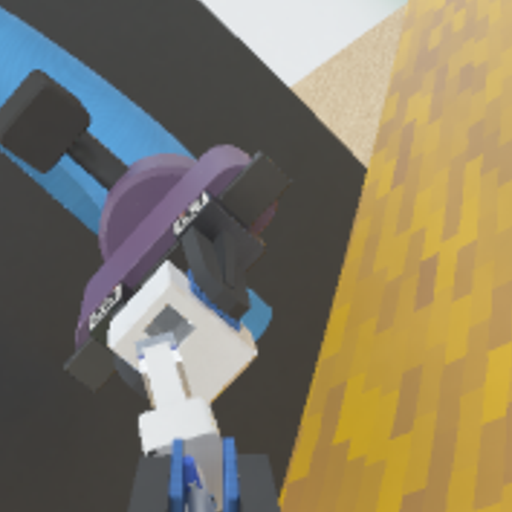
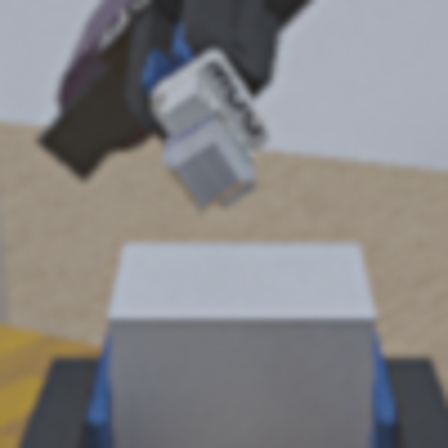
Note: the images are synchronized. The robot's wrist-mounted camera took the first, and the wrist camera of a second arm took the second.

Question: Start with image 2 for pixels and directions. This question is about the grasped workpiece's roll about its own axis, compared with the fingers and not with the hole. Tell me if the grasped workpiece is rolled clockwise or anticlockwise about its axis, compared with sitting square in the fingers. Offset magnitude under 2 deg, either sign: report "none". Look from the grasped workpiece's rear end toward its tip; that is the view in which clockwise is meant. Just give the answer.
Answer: Anticlockwise
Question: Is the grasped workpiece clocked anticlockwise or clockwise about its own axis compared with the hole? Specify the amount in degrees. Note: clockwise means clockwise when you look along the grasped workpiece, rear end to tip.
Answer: Clockwise, 33 deg
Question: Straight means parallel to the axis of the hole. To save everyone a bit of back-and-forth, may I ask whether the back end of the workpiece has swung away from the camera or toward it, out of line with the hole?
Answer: Away
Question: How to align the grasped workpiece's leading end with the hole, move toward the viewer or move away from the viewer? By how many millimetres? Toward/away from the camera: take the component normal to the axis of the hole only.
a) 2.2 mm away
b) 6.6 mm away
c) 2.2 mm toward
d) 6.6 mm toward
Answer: b
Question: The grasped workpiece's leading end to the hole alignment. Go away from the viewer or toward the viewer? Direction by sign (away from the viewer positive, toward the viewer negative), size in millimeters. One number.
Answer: +6.6
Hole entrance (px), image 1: [169, 329]
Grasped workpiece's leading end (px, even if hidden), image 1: [157, 348]
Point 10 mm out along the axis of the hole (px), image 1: [170, 342]
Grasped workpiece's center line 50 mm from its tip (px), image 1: [188, 465]
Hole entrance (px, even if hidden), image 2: [221, 320]
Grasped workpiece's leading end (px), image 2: [208, 173]
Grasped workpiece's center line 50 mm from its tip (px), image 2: [210, 112]
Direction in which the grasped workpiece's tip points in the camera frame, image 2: [0.02, 0.27, -0.96]
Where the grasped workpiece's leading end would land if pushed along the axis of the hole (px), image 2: [201, 261]
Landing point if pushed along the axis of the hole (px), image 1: [155, 307]
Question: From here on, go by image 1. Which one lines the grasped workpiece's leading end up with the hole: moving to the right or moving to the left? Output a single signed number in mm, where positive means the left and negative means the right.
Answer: -3.3
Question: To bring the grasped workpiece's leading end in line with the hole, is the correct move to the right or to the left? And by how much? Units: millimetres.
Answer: Right, 3.3 mm
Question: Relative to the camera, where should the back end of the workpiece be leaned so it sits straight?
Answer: Toward the camera
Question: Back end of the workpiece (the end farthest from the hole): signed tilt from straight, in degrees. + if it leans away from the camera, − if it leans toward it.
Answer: 4°
